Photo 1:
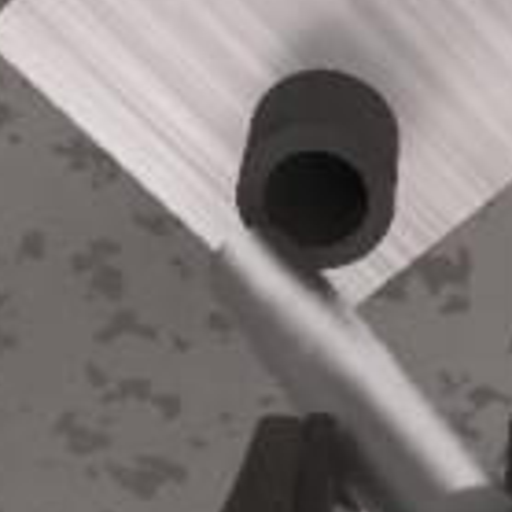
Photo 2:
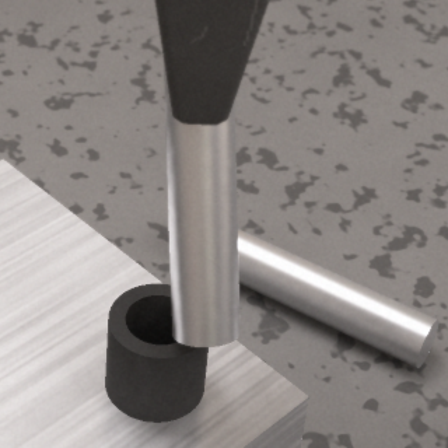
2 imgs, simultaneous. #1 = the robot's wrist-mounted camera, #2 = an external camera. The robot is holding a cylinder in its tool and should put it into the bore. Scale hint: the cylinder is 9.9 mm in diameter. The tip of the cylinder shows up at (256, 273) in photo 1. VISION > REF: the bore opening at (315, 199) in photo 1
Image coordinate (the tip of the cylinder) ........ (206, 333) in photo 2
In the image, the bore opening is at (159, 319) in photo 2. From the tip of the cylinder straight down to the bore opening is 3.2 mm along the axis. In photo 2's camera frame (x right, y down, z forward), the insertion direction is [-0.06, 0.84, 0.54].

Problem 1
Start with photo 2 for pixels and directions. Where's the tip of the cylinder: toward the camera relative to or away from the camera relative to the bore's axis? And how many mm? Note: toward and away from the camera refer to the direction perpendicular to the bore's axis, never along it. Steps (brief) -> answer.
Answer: Photo 2: tip at (206, 333), bore at (159, 319)
Photo 1: tip at (256, 273), bore at (315, 199)
Let g be the gap along the axis, d the offset away from photo 2's camera, and s the offset to the right in photo 2
s ≈ 7.0 mm
In photo 2 it looks -1.4 mm out along the axis: 0.71 g + 0.71 d - 0.02 s = -1.4
In photo 1 it looks -4.6 mm across the axis (right is positive): 1.0 d + 0.07 s = -4.6
Solving: g = 3.3 mm, d = -5.1 mm
Answer: Toward, 5.1 mm

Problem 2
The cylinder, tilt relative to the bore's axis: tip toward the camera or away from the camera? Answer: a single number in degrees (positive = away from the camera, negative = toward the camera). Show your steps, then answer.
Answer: If it were straight, the cylinder would be seen about 45° from end-on
It's seen about 67° from end-on
Its rear end leans 67 - 45 = 22° away from the camera, so its tip points toward the camera
Answer: -22
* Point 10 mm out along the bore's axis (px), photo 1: (308, 248)
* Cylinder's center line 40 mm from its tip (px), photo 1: (405, 464)
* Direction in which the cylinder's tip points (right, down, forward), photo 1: [-0.40, -0.47, 0.78]
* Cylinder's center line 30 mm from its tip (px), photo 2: (200, 133)
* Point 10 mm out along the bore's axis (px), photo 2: (163, 270)
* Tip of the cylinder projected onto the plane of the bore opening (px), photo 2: (204, 349)
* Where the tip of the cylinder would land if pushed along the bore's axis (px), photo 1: (259, 258)
